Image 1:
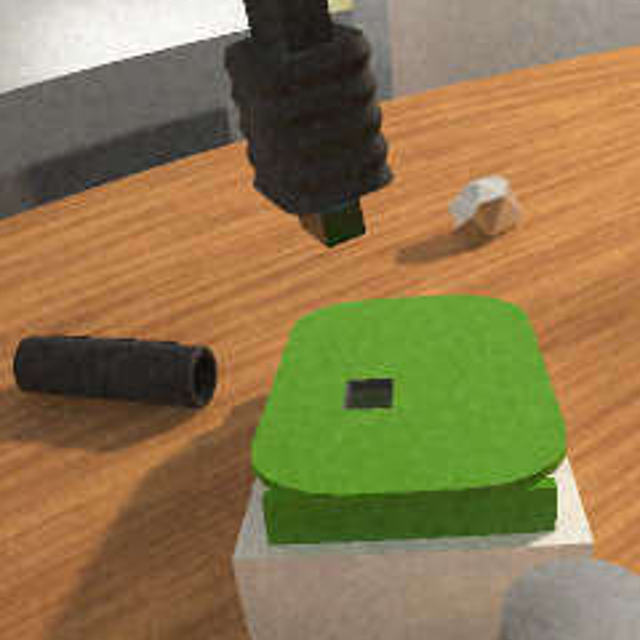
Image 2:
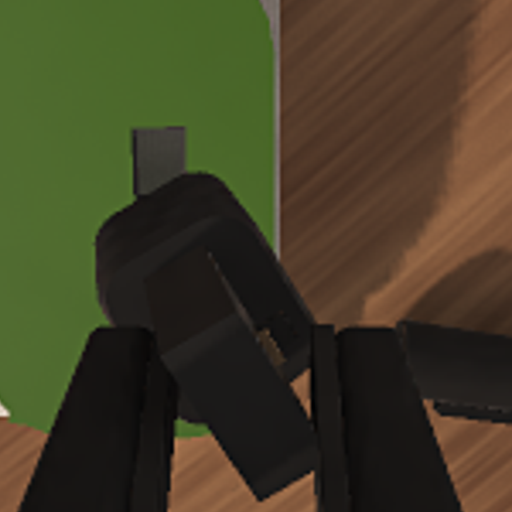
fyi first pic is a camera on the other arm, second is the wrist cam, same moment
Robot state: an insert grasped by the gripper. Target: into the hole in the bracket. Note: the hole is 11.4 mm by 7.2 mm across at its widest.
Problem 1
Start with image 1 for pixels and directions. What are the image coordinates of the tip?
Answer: (332, 231)

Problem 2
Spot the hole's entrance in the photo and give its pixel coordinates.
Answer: (368, 393)

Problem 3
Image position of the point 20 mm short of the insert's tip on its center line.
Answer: (308, 118)

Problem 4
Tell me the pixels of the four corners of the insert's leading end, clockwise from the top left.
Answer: (302, 227), (336, 214), (365, 234), (328, 249)

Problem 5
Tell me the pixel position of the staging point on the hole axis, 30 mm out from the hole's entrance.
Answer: (355, 224)

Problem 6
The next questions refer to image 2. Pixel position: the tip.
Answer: (184, 253)

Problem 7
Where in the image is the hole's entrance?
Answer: (159, 165)

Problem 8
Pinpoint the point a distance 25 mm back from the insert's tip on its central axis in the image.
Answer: (204, 303)

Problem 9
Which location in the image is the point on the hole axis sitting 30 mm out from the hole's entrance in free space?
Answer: (154, 247)

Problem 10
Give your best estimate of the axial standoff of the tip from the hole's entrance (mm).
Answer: 29

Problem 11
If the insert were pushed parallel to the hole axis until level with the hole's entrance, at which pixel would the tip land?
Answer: (184, 173)

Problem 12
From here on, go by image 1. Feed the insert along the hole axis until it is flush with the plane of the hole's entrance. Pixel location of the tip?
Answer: (347, 391)

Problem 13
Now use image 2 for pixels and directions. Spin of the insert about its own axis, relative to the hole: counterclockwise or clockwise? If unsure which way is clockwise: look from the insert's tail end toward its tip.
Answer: Counterclockwise

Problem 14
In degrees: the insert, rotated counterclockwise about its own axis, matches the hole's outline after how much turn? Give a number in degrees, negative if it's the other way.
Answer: -29

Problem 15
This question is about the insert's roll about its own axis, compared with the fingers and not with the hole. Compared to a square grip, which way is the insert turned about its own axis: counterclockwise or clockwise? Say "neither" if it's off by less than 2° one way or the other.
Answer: Counterclockwise

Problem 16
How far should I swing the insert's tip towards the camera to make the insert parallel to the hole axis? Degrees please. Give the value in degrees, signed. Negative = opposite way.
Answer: 13

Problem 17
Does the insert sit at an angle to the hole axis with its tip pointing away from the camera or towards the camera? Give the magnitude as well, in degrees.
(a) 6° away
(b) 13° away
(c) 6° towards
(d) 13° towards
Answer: b

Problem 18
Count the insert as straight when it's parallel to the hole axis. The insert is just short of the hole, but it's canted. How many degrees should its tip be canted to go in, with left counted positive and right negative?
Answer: -5°

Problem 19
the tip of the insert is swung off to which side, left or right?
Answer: left

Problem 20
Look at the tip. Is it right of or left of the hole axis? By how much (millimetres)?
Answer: 4 mm right

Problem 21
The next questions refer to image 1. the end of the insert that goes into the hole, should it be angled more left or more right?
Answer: left
